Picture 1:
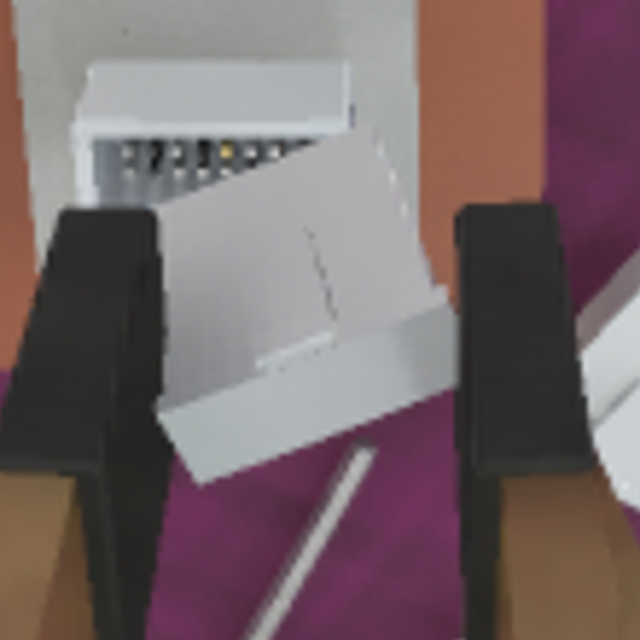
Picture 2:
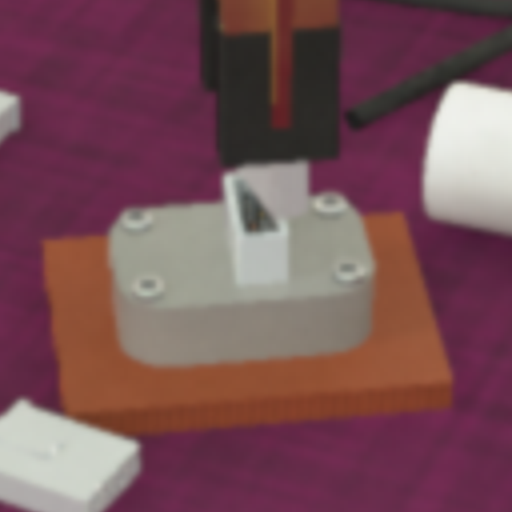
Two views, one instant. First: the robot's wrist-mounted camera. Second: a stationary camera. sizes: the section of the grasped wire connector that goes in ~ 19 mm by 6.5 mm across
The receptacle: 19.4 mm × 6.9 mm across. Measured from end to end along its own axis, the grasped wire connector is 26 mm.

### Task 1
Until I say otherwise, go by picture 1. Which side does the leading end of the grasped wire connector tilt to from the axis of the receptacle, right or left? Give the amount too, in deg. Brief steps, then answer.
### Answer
Leading end at (269,197)
20 mm back along its center line: (307,344)
If it were straight, that would be at (253,344)
The difference has a component of 53.7 px right
At about 14.75 px/mm, that's 53.7 / 14.75 = 3.6 mm
Its rear end leans asin(3.6 / 20) = 10° that way, so its leading end points left
Answer: 10 deg left
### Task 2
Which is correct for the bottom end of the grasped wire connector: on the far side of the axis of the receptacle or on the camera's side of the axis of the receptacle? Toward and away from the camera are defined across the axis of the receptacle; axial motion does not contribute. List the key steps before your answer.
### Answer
Picture 1: leading end at (269,197), receptacle at (212,172)
Picture 2: leading end at (268,187), receptacle at (255,204)
Let g be the gap along the axis, d the offset away from picture 1's camera, and s the offset to the right in picture 1
s ≈ 4.7 mm
In picture 1 it looks 1.3 mm out along the axis: 0.52 g + 0.85 d - 0.02 s = 1.3
In picture 2 it looks 3.3 mm out along the axis: 0.83 g + 0.02 d - 0.55 s = 3.3
Solving: g = 7.2 mm, d = -2.7 mm
Answer: Camera's side
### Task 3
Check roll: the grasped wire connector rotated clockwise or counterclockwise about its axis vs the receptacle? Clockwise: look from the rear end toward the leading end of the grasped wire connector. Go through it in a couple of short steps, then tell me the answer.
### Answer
Across its leading end, its midline runs from (156,241) to (383,150)
Matched to the receptacle, that would run from (146,208) to (391,184)
So it's rolled about 20° counterclockwise
Answer: Counterclockwise
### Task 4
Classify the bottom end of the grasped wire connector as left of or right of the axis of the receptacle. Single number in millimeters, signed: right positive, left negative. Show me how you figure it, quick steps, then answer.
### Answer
Leading end at (269,197), receptacle at (212,172)
Gap along the axis ≈ 7.1 mm
Pushed straight in, it lands at (274,152)
Its miss has a component of 58.5 px right
Scale that way ≈ 12.46 px/mm
Offset = 58.5 / 12.46 = 4.7 mm
Answer: +4.7
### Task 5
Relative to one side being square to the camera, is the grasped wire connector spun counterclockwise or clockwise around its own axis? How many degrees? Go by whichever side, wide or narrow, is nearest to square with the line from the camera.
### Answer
10 deg counterclockwise
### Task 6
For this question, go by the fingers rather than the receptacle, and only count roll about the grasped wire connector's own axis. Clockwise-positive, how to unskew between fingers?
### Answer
+20°
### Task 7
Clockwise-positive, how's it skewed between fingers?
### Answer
-20°
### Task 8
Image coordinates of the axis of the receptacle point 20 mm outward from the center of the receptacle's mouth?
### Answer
(190,309)
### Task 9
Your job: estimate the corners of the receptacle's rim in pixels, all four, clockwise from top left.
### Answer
(90,135), (331,135), (334,207), (96,205)
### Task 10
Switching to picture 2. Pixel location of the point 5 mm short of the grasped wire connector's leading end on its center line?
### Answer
(268,167)
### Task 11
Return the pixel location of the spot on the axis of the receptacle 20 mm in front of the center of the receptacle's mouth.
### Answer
(254,115)
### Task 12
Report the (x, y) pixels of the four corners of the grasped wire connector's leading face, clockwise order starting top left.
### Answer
(230,161), (260,151), (307,213), (276,224)
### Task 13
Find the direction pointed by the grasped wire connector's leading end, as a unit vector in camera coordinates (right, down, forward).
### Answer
[-0.01, 0.75, 0.66]
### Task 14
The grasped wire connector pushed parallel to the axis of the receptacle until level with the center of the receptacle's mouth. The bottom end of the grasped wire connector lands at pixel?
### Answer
(268,218)
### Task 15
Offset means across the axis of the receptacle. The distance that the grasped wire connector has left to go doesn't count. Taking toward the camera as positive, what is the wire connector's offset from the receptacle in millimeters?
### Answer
4.8 mm
